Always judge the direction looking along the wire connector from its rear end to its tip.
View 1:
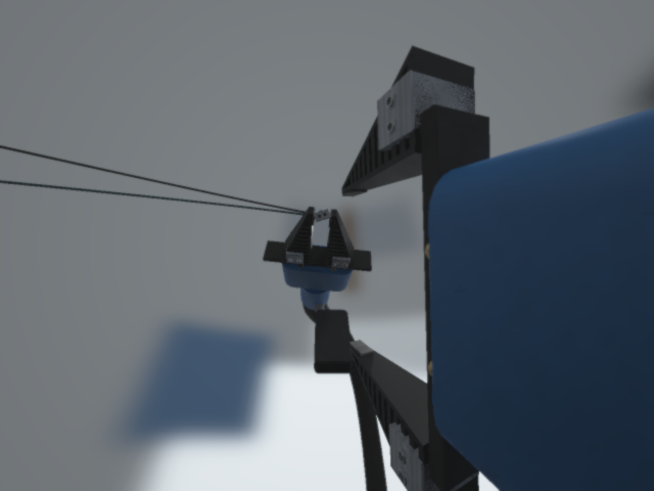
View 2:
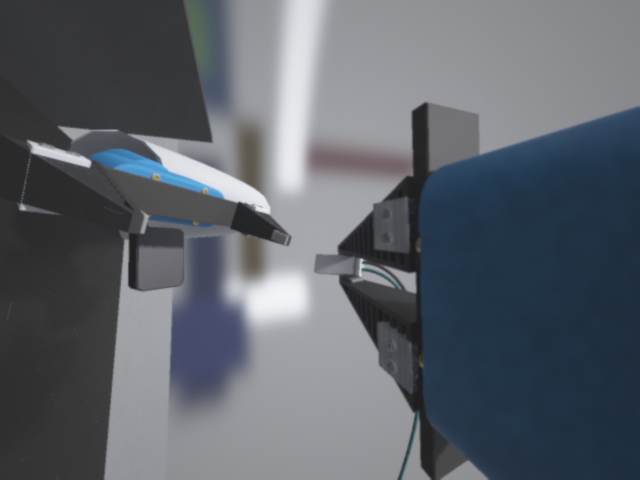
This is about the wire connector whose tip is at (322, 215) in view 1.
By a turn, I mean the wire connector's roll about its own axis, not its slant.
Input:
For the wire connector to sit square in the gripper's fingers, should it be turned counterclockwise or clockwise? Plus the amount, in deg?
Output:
24° counterclockwise
